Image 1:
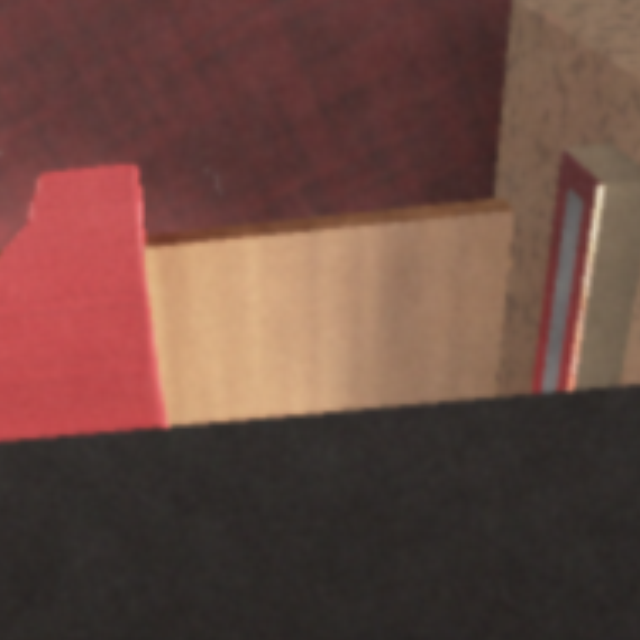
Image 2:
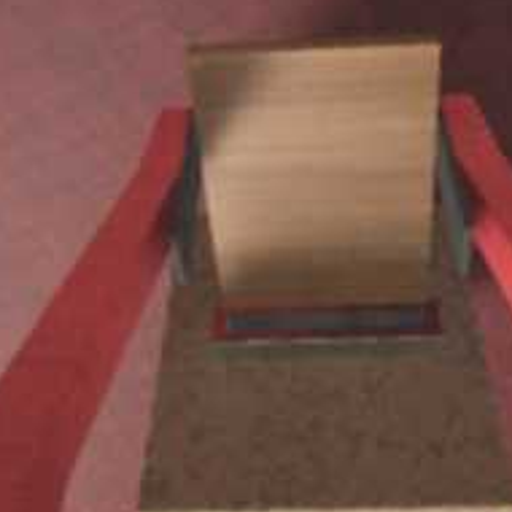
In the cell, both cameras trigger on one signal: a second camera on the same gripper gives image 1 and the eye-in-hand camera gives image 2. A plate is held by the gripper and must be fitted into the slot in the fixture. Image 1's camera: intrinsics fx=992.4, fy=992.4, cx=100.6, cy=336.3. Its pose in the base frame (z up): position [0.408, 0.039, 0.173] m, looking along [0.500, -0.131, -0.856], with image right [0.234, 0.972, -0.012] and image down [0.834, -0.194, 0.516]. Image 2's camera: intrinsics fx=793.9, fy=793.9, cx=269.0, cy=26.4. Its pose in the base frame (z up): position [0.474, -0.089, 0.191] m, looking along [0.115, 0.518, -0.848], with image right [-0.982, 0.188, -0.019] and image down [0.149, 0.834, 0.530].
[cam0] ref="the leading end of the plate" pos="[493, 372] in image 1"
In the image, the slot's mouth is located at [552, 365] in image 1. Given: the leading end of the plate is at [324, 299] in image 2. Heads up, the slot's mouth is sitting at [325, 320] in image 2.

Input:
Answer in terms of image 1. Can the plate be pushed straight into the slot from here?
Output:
Yes. It's lined up and straight, so push it straight in.
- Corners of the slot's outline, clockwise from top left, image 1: [568, 188], [582, 202], [538, 516], [527, 497]
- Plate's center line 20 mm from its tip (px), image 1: [346, 385]
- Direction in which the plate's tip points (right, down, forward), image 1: [0.99, -0.09, -0.07]
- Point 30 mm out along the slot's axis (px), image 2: [321, 237]
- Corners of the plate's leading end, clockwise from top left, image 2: [224, 296], [424, 290], [426, 303], [223, 309]
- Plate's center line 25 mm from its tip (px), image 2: [320, 228]
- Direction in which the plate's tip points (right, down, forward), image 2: [0.07, 0.85, 0.53]
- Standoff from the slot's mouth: 8 mm
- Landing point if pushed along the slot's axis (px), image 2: [325, 320]
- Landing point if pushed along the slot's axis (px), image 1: [552, 366]
